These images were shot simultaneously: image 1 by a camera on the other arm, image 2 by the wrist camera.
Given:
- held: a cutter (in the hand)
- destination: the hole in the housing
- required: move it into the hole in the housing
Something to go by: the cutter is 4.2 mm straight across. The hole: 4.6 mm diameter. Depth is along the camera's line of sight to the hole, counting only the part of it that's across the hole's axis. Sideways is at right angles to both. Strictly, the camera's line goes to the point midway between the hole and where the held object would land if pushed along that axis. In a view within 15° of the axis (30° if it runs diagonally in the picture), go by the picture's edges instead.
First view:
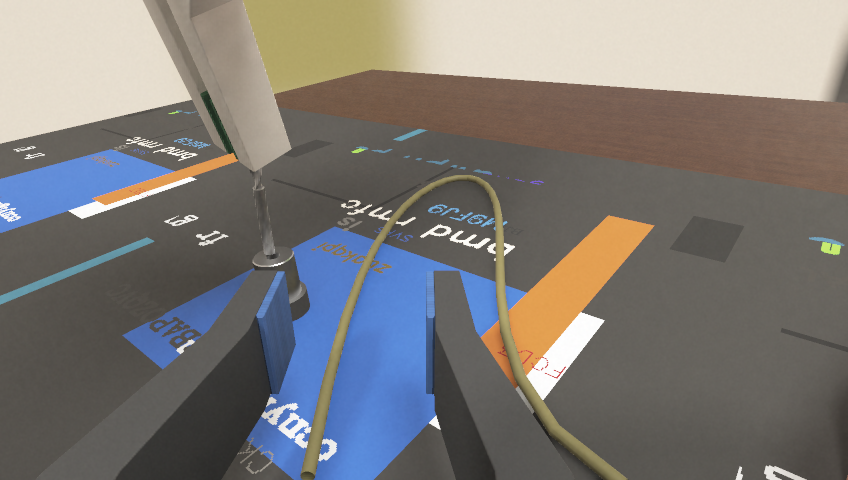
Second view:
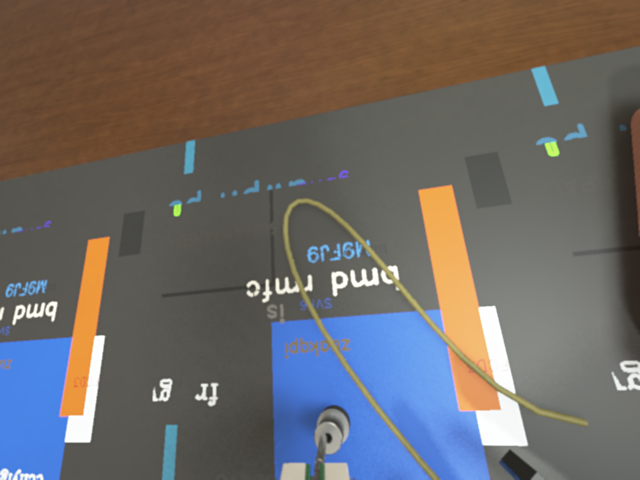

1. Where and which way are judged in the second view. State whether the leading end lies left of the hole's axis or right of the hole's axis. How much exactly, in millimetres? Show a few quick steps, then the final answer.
Leading end at (323, 438), hole at (327, 438)
Gap along the axis ≈ 0.4 mm
Pushed straight in, it lands at (323, 437)
Its miss has a component of 4.3 px left
Scale that way ≈ 1.91 px/mm
Offset = 4.3 / 1.91 = 2.3 mm
Answer: Left, 2.3 mm

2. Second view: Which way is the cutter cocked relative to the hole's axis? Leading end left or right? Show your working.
Leading end at (323, 438)
30 mm back along its center line: (319, 465)
If it were straight, that would be at (310, 464)
The difference has a component of 8.8 px right
At about 2.35 px/mm, that's 8.8 / 2.35 = 3.7 mm
Its tail end leans asin(3.7 / 30) = 7° that way, so its leading end points left
Answer: Left
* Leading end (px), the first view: (269, 252)
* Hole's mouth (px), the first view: (272, 255)
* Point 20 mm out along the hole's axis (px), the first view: (261, 209)
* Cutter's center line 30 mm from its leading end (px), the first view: (257, 184)
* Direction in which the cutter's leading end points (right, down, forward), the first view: [-0.03, 0.83, 0.55]
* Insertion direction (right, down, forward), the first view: [0.07, 0.88, 0.47]
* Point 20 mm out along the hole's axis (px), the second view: (320, 454)
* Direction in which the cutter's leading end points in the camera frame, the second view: [0.07, 0.26, 0.96]
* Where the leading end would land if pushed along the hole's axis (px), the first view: (269, 253)

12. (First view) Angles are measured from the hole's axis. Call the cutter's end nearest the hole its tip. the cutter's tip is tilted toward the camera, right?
no

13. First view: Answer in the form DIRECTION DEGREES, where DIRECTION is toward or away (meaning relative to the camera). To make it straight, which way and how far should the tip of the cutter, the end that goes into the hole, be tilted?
toward 7
